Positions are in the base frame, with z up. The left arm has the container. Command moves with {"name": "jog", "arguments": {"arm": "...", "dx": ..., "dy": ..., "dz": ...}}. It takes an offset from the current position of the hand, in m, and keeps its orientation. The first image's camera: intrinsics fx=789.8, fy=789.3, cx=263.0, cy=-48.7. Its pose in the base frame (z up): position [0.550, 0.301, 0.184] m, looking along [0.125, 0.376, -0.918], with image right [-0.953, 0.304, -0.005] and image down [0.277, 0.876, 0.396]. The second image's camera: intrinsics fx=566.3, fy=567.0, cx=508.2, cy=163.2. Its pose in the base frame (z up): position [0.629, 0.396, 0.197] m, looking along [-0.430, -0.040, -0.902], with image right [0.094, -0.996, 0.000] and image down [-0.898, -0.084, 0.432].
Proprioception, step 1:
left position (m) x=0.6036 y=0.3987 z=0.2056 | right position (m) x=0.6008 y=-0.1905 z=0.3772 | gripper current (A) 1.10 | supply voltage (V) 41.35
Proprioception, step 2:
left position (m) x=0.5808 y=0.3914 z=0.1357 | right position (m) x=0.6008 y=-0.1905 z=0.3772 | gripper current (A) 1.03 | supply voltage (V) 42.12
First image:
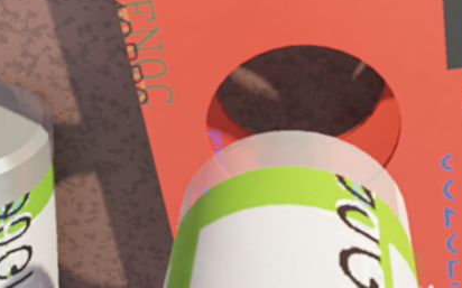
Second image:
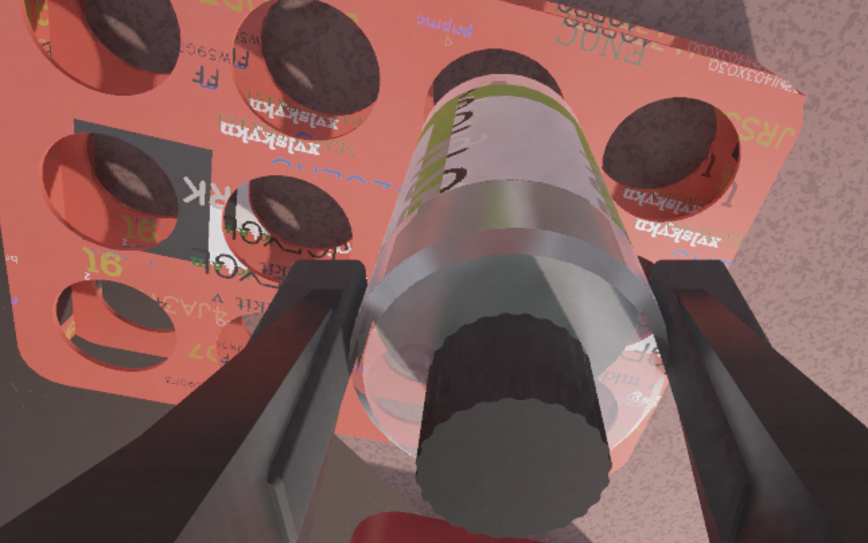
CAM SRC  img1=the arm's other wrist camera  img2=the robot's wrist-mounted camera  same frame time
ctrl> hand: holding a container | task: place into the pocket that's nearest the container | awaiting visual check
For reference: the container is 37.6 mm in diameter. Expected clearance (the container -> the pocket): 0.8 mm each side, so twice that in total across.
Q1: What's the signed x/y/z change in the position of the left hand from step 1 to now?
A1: x=-0.0228 y=-0.0073 z=-0.0699

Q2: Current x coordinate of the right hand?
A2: 0.6008

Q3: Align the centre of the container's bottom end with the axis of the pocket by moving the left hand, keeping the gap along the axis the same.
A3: {"name": "jog", "arguments": {"arm": "left", "dx": -0.0022, "dy": 0.0020, "dz": 0.0000}}

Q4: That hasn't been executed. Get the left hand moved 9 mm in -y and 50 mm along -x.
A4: {"name": "jog", "arguments": {"arm": "left", "dx": -0.0500, "dy": -0.0090, "dz": 0.0000}}
